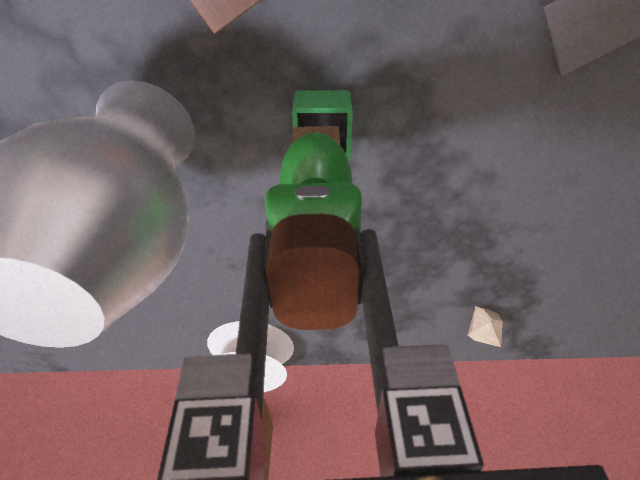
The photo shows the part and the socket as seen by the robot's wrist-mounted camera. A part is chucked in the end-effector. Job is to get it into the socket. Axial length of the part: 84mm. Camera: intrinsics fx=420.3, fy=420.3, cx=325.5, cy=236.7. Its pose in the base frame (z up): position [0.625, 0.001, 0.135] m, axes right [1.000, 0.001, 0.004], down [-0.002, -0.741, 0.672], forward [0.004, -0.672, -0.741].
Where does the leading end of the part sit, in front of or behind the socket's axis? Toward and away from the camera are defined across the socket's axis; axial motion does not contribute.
behind
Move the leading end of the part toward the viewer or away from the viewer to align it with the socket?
toward
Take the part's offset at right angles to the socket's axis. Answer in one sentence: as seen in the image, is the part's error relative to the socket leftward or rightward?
Its error is leftward.
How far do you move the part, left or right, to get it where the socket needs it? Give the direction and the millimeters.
2.3 mm right
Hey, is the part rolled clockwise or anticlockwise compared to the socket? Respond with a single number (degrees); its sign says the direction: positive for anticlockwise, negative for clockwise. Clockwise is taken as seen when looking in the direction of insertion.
2
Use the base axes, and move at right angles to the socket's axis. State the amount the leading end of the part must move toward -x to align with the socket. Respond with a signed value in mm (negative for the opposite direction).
-2.3
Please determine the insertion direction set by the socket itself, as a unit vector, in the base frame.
[0.00, 0.00, -1.00]
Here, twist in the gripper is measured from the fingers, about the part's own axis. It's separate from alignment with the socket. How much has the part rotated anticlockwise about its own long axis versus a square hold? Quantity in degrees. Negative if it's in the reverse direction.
1
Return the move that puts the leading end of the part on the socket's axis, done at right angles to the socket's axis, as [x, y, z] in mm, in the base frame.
[2.3, 1.3, 0.0]
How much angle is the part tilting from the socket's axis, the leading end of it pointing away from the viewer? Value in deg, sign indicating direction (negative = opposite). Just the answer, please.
0
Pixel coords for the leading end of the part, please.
(317, 145)
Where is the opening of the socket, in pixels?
(322, 135)
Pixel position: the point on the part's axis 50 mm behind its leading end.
(315, 218)
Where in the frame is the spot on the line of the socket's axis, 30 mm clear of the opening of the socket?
(322, 173)
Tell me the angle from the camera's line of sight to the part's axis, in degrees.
30°
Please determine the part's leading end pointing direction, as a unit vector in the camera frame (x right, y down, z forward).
[0.00, -0.67, 0.74]
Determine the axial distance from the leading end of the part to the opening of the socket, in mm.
6.3 mm
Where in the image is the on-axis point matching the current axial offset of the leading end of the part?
(322, 142)
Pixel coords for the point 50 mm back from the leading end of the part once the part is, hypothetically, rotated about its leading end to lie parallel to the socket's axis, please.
(315, 218)
